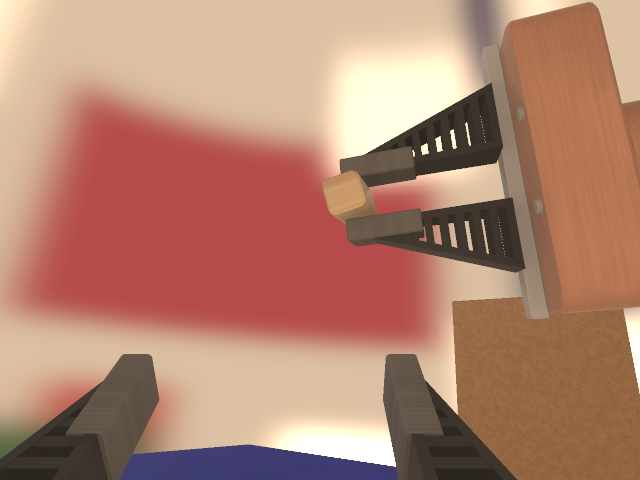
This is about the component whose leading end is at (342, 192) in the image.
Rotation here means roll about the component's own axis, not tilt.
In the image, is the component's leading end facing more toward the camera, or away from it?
Toward

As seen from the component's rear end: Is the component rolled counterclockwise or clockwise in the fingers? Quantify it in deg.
Clockwise, 10°
